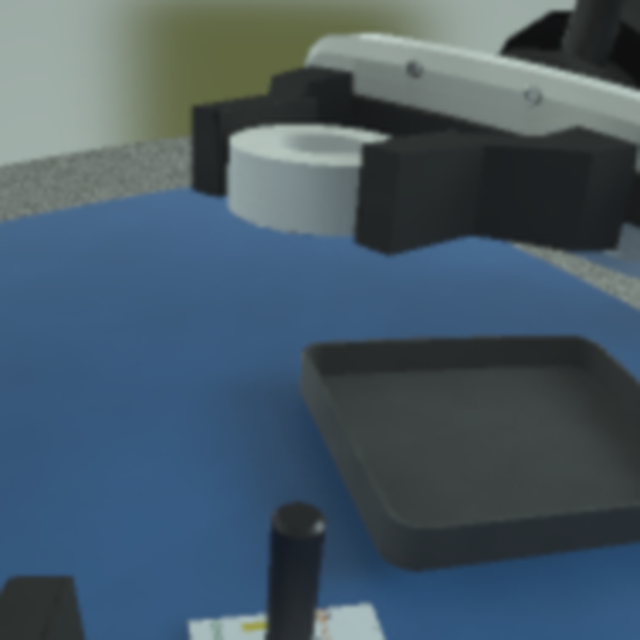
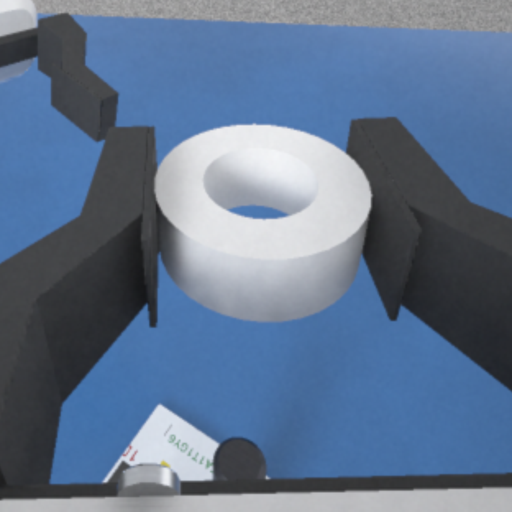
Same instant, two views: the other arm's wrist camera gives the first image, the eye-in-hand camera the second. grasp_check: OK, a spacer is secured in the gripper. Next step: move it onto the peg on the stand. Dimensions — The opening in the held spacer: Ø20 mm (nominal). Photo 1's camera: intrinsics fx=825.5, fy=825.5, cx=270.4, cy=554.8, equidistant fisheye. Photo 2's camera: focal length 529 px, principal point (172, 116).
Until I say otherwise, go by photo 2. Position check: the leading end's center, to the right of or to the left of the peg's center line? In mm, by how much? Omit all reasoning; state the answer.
1.1 mm right
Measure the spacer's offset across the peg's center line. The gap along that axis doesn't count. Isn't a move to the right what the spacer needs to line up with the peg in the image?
No
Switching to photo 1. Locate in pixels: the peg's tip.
(298, 515)
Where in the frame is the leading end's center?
(318, 208)
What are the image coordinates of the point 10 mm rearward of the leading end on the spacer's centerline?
(321, 162)
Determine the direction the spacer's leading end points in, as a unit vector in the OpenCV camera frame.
[-0.04, 0.75, 0.66]
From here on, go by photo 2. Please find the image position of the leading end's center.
(256, 240)
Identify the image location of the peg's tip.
(239, 461)
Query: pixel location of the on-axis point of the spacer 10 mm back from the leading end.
(258, 198)
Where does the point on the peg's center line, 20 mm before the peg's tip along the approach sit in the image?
(241, 419)
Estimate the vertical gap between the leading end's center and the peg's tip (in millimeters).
80.3
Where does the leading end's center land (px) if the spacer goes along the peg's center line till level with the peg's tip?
(243, 462)
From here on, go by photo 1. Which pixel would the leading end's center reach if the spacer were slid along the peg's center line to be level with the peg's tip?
(296, 512)
